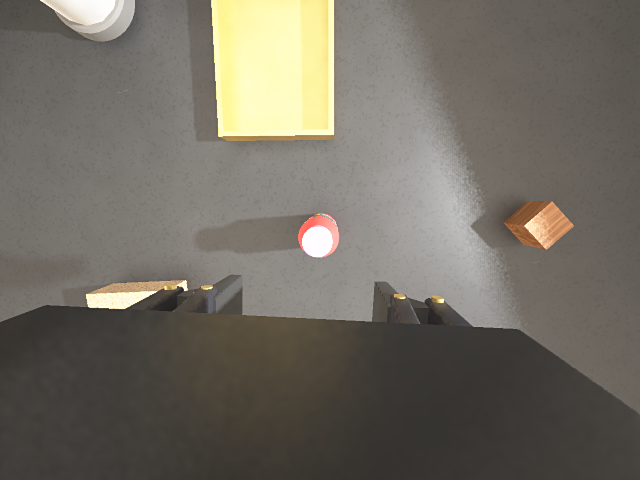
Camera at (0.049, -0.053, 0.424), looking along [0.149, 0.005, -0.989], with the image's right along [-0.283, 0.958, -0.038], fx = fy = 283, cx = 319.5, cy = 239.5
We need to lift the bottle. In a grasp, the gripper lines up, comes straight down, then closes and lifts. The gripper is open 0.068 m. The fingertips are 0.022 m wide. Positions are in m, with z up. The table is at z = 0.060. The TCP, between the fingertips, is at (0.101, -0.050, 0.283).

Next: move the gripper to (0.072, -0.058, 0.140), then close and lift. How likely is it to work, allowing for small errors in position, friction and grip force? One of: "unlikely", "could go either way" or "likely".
could go either way
